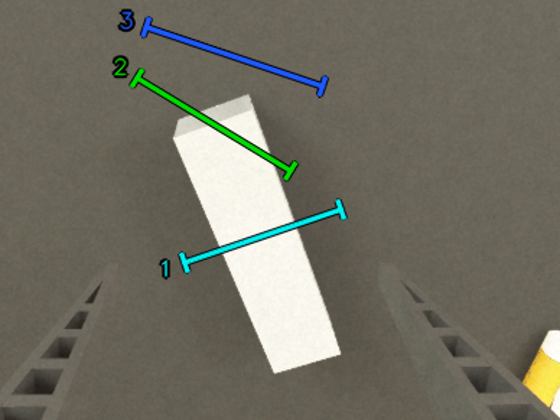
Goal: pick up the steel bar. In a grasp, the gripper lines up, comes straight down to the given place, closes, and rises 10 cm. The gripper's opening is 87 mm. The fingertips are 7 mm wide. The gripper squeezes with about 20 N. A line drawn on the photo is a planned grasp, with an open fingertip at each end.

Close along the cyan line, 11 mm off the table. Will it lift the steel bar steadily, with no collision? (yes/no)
yes
